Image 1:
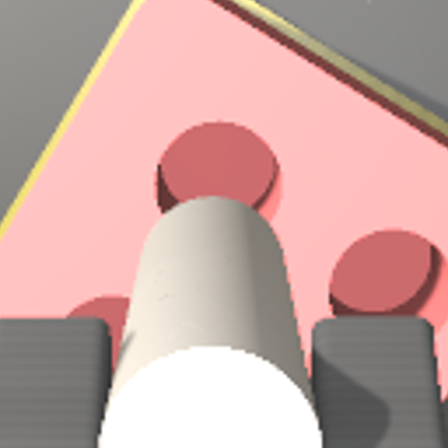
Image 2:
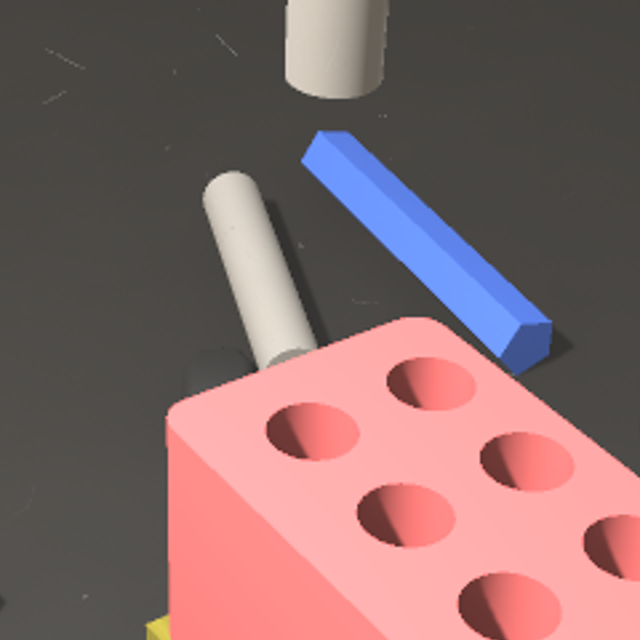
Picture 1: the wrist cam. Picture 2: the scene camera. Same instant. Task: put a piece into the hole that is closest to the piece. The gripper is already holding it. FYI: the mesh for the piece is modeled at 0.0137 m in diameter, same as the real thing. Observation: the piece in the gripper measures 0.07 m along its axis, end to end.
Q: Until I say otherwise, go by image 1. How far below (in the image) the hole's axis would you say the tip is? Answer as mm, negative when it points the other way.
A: 0.0
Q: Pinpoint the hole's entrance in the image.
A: (218, 185)
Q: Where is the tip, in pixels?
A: (212, 269)
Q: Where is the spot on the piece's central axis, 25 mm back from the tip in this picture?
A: (212, 318)
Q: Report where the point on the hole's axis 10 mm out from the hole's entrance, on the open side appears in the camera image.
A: (218, 196)
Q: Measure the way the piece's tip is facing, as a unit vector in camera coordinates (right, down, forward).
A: [0.00, -0.24, 0.97]
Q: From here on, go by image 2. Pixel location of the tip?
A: (333, 75)
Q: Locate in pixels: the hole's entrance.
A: (312, 431)
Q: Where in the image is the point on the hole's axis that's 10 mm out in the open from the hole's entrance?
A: (315, 381)
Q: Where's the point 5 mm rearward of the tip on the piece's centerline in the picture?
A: (335, 41)
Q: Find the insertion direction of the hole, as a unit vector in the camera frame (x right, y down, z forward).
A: [-0.05, 0.71, 0.70]
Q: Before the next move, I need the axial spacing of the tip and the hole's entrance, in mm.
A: 62.8
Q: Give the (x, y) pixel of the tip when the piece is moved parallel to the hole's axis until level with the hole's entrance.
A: (310, 433)
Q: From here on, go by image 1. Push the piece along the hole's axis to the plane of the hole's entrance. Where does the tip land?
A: (212, 185)
